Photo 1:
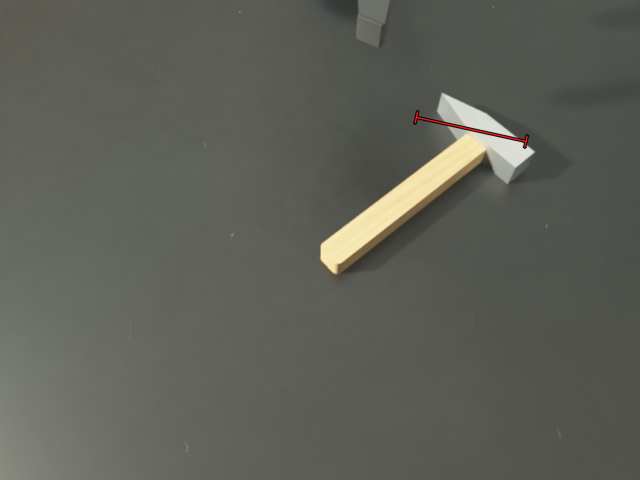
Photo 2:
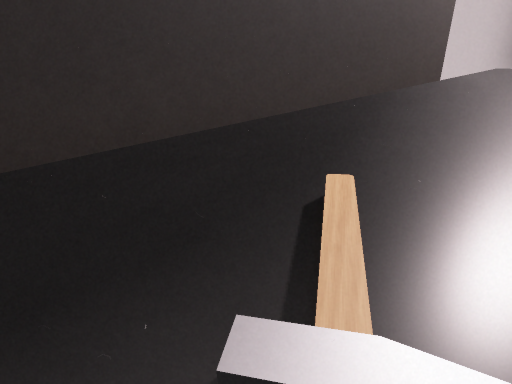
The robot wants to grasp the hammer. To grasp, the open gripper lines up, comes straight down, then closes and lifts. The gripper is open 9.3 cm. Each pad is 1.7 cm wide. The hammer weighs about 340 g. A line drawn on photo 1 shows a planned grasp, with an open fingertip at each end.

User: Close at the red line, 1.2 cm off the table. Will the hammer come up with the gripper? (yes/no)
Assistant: yes
